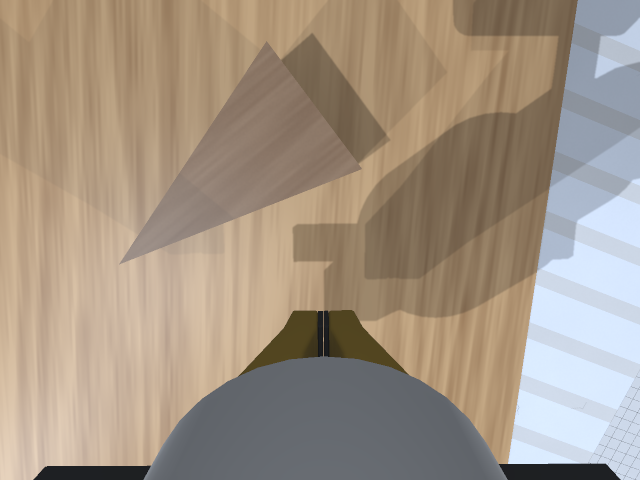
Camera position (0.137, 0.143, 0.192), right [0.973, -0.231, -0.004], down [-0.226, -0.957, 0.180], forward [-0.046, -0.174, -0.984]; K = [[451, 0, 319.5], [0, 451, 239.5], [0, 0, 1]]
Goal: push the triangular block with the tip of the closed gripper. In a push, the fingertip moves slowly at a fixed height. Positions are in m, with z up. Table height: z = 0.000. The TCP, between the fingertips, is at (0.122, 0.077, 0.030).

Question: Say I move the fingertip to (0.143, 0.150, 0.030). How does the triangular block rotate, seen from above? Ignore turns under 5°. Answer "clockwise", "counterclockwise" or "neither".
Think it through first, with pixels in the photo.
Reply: The push goes from (323, 340) to (333, 135).
In the photo, it goes mostly up.
The center of mass is at (254, 161). Projected to the push's height, it's at (249, 161).
The push's line passes right of the center of mass.
Pushing up, right of the center of mass, turns it counterclockwise.
Answer: counterclockwise

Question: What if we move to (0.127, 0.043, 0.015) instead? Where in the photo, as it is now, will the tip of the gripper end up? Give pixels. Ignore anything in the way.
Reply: (353, 397)

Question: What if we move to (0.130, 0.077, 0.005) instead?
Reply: (341, 313)
